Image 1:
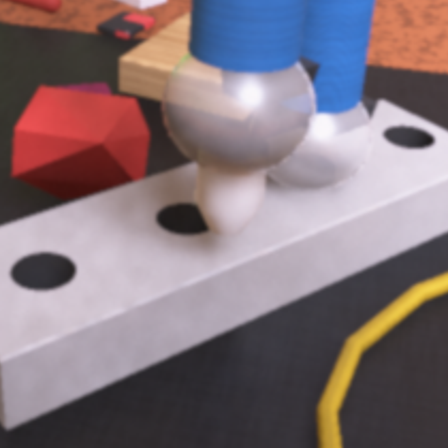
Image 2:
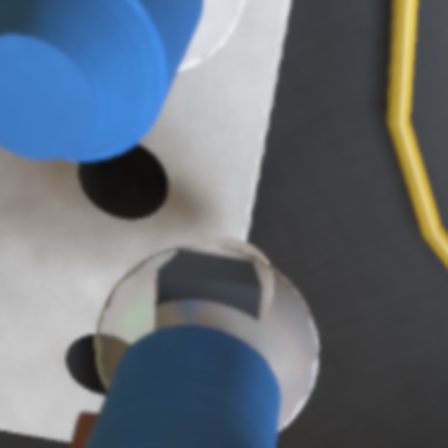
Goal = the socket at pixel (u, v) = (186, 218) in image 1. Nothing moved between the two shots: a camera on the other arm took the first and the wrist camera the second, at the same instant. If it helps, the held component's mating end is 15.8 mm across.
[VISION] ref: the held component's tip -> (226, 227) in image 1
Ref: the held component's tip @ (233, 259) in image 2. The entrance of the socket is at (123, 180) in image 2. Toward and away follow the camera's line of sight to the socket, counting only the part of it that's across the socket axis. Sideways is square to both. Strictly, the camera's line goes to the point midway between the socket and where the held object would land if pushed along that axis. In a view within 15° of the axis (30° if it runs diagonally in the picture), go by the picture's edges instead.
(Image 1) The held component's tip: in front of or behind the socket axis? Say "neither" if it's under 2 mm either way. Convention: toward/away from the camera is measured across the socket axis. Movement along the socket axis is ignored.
in front

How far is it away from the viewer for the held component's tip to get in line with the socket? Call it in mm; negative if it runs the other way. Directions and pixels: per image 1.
+19.7

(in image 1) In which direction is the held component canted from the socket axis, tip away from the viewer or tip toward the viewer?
toward

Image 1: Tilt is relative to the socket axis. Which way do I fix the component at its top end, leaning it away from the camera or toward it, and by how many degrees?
Toward the camera, 2°

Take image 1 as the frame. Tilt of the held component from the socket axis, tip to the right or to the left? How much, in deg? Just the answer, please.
left, 2°
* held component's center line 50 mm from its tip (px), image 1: (246, 24)
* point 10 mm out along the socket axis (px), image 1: (187, 185)
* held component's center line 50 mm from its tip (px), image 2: (191, 420)
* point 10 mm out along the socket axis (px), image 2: (112, 205)
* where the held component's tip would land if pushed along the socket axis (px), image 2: (239, 230)
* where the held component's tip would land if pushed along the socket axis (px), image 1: (223, 264)

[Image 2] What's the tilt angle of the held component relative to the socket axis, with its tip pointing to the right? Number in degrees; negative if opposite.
+1
